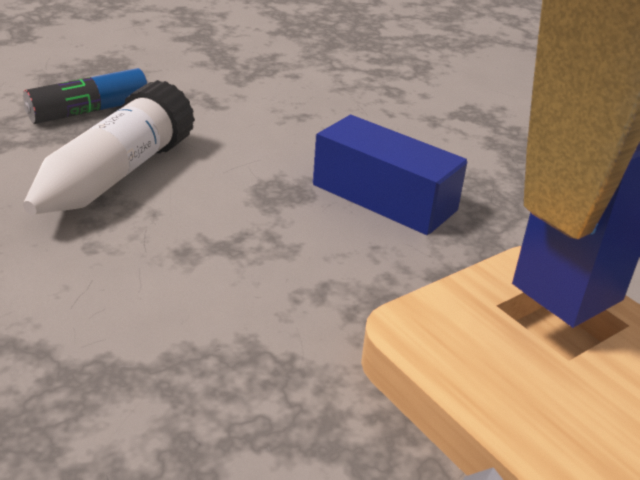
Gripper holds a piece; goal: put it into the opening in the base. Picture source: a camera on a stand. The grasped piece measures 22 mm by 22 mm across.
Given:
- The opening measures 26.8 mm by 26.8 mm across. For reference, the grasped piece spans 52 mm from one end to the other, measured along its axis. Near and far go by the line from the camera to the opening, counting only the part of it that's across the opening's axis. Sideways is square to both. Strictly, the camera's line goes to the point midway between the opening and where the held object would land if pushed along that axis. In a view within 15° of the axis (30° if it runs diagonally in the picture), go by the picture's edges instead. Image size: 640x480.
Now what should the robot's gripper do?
It's lined up and straight, so slide it straight in.
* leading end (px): (566, 294)
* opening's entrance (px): (562, 315)
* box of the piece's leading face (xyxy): [515, 264, 618, 327]
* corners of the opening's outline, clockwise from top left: (495, 305), (556, 276), (629, 325), (568, 361)
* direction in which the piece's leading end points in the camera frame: [-0.06, 0.81, 0.58]
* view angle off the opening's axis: 52.8°
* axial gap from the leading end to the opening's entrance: 7.5 mm
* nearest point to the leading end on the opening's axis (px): (568, 295)
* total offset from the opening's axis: 0.7 mm
